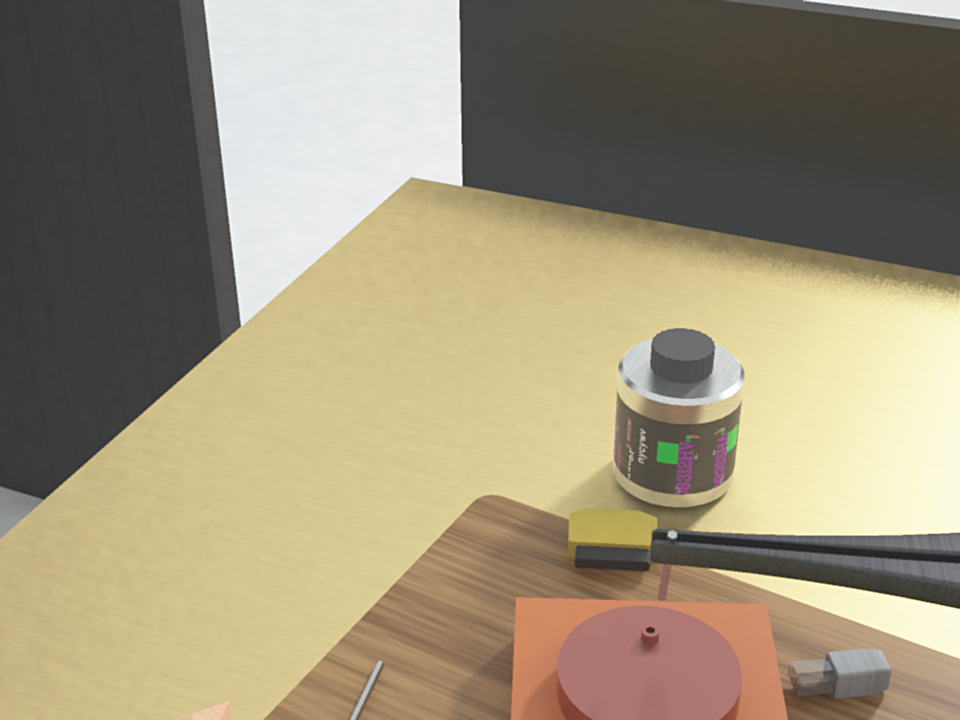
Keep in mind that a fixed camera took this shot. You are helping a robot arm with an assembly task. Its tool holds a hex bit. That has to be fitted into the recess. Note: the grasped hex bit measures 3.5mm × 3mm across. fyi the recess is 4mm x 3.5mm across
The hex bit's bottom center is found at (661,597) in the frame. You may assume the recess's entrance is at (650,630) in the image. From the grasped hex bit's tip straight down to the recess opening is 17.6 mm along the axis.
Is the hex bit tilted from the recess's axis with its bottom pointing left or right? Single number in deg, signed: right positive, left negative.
-2.7
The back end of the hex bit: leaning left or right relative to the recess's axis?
right
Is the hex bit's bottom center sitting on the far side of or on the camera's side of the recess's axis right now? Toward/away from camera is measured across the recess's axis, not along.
camera's side
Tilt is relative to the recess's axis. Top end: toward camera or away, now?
toward
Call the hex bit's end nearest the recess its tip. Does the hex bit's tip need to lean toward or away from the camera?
It needs to lean toward the camera.
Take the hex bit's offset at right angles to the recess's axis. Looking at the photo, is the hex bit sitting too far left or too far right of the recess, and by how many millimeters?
Too far right, 3.1 mm
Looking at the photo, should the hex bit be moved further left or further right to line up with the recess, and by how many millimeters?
Further left, 3.1 mm
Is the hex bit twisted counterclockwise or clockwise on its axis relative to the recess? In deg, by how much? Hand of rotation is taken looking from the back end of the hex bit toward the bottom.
Hard to tell from this view: probably between 15.0° clockwise and 21.0° counterclockwise. I'd look again from closer, or from another side.
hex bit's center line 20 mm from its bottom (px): (666,567)
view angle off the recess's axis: 47.3°
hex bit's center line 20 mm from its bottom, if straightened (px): (665,555)
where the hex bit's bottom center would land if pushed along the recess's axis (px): (658,633)
